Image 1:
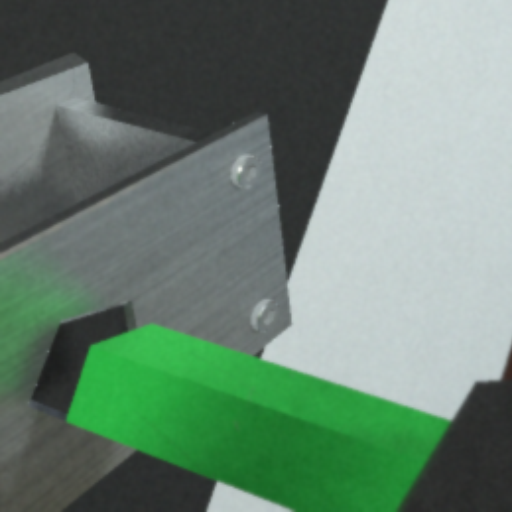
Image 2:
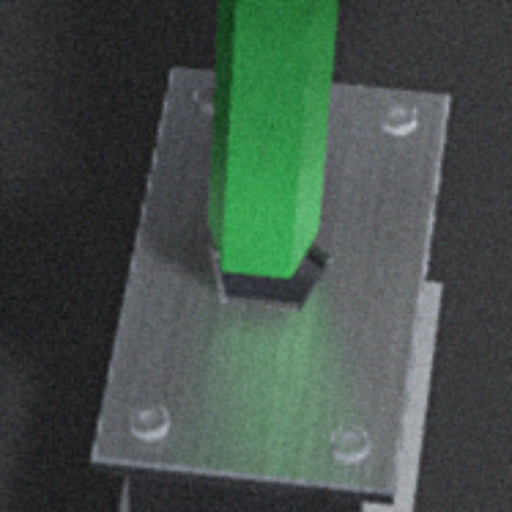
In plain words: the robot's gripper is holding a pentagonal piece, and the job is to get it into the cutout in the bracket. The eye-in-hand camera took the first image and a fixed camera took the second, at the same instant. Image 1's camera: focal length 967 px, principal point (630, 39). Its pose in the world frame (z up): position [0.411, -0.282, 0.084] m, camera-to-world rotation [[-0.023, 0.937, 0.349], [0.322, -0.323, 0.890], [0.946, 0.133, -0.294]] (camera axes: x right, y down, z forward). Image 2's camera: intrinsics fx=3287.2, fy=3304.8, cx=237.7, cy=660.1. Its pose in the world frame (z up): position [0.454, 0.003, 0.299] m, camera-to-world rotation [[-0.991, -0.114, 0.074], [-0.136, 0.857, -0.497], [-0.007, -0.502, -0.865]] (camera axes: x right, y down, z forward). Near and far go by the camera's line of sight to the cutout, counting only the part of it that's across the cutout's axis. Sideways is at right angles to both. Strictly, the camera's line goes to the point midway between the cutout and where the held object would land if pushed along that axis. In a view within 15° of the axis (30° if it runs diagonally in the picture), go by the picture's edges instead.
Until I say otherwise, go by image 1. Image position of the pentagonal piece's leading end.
(117, 380)
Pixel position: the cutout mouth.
(91, 363)
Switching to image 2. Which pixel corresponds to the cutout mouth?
(267, 266)
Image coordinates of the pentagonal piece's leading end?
(261, 241)
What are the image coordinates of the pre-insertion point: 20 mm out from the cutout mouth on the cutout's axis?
(270, 140)
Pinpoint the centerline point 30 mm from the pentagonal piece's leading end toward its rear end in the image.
(274, 46)
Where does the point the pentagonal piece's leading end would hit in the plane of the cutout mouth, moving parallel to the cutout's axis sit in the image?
(260, 264)
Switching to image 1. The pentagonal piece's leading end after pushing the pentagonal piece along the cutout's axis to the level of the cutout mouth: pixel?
(91, 370)
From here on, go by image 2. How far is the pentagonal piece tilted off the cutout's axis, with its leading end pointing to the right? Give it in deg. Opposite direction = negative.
-2
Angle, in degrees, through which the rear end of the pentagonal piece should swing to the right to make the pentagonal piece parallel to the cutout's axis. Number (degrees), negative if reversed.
-2
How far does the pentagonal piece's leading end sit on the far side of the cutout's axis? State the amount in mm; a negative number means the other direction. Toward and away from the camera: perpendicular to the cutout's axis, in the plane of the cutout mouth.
0.2
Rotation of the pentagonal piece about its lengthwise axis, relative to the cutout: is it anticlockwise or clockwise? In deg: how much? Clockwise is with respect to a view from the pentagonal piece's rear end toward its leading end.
anticlockwise, 2 degrees
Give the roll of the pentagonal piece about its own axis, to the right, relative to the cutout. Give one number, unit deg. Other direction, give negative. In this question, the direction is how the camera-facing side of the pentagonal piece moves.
2
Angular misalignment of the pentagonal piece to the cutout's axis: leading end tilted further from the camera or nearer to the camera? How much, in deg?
0 degrees
